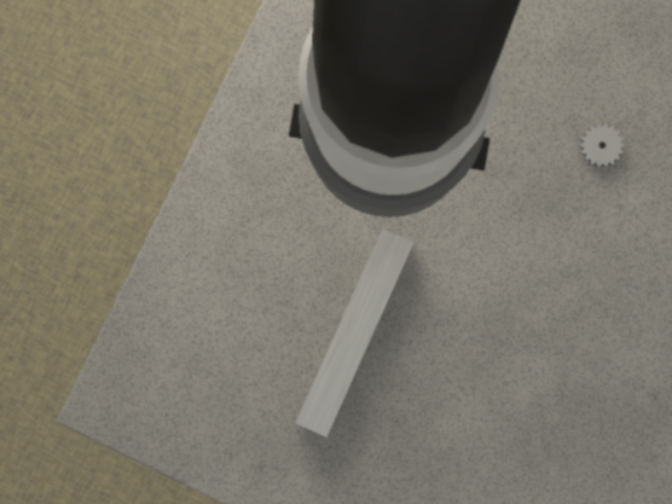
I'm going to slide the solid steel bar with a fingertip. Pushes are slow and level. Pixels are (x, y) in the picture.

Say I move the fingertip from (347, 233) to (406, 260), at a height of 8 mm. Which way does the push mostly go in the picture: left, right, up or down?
right

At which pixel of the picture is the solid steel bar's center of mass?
(354, 331)

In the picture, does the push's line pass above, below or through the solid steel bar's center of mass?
Above it

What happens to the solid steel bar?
It slides, and turns clockwise by about 20° (seen from above).
